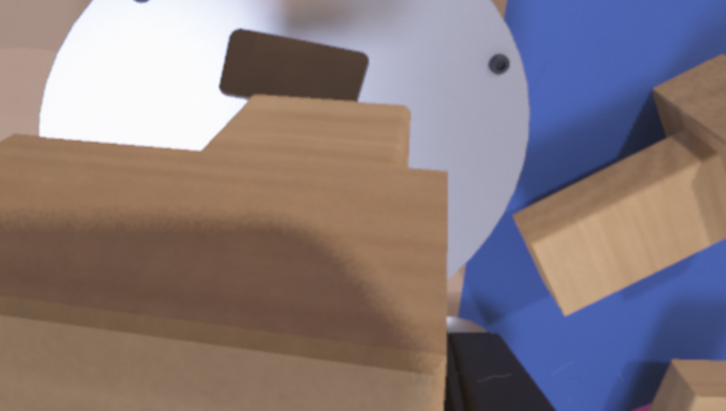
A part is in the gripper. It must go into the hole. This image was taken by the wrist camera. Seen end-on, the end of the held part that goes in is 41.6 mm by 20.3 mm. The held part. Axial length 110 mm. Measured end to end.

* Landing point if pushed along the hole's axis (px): [312, 74]
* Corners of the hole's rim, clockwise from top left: [230, 25], [372, 53], [352, 118], [215, 95]

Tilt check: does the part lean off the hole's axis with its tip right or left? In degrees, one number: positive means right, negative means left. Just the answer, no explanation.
+16

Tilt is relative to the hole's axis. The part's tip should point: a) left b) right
a
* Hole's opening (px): [294, 74]

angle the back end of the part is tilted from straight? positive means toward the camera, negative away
+11°

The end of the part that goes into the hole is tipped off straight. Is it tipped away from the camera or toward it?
away
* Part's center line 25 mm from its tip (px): [306, 180]
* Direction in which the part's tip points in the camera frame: [0.17, -0.23, 0.96]

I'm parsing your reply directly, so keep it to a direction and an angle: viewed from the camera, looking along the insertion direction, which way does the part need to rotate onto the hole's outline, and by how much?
clockwise 14°

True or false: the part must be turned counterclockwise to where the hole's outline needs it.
False

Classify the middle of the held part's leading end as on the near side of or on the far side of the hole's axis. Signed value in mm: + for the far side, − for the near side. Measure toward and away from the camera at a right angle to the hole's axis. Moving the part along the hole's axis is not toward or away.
+1
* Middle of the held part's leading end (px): [327, 137]
